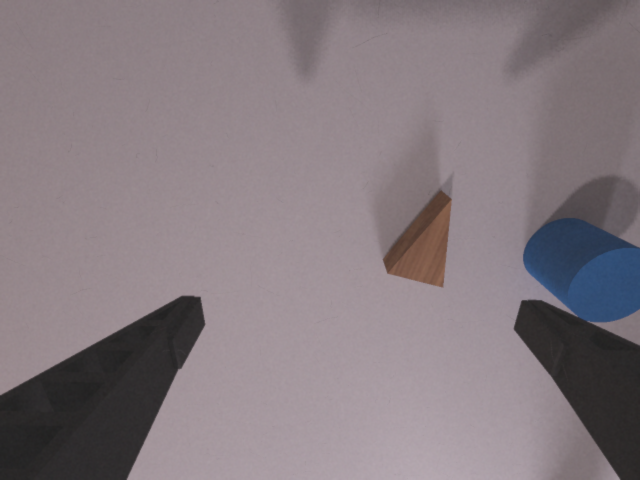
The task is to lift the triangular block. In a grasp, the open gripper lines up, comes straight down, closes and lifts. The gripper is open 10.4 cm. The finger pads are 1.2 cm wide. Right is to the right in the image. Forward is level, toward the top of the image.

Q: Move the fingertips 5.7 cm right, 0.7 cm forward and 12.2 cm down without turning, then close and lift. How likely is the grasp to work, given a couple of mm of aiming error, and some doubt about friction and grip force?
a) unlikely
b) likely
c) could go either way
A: b
